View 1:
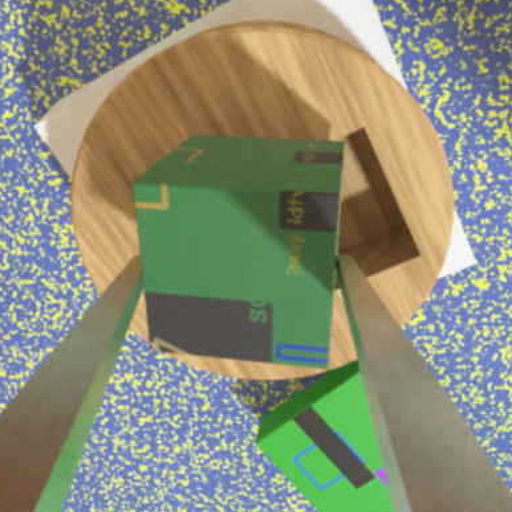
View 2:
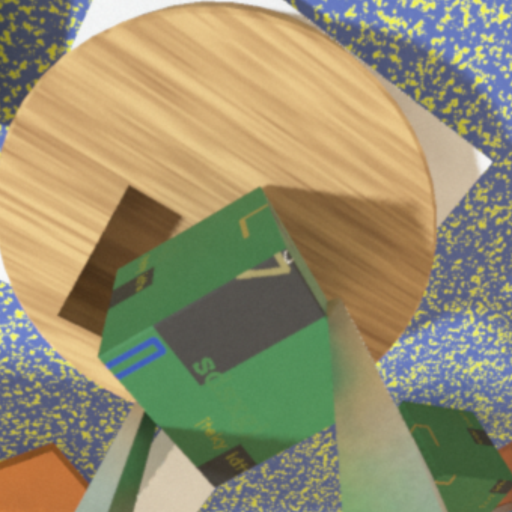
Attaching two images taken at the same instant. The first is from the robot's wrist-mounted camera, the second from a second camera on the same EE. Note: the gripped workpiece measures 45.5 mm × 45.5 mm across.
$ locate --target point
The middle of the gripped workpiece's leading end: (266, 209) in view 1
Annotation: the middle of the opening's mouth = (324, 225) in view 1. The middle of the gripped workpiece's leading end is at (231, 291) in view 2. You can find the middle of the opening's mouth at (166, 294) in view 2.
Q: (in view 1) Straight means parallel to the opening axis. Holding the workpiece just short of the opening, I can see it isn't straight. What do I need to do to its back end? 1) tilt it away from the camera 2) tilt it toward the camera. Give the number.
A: 1
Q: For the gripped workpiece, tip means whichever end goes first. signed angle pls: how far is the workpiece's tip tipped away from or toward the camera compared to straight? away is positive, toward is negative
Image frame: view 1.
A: +1.7°
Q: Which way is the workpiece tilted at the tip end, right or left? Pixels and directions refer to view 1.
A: Right
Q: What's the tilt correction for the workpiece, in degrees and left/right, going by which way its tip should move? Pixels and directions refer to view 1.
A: 6.6° left
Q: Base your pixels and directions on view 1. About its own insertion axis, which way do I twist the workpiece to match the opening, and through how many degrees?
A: Counterclockwise, through 27.7 degrees.
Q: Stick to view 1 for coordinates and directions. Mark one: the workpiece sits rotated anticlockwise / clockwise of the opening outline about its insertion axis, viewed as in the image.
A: clockwise
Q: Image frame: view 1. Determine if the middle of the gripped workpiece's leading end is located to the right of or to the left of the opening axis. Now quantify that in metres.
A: 0.018 m left
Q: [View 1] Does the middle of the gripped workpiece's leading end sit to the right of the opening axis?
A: No
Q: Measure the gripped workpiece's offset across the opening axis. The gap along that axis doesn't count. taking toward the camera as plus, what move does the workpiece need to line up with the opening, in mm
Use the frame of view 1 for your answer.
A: -8 mm
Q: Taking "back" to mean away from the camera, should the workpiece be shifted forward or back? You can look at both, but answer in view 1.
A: back
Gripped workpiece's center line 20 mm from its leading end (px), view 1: (255, 234)
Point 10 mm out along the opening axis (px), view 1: (326, 238)
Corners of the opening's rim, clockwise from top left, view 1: (223, 194), (364, 126), (421, 255), (290, 309)
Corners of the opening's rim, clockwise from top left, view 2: (128, 184), (278, 272), (197, 384), (56, 315)
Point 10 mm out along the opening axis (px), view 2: (161, 310)
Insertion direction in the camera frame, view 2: [-0.06, -0.51, 0.86]
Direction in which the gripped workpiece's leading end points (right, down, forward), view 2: [-0.17, -0.48, 0.86]
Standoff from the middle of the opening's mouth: 0.004 m
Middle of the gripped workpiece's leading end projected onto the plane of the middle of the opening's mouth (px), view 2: (232, 285)
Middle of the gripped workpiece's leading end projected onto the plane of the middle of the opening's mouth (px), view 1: (267, 204)
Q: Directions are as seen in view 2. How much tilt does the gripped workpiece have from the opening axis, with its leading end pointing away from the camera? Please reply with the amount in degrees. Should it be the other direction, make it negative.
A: 3.5
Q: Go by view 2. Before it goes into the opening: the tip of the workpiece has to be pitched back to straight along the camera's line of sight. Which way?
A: Toward the lens
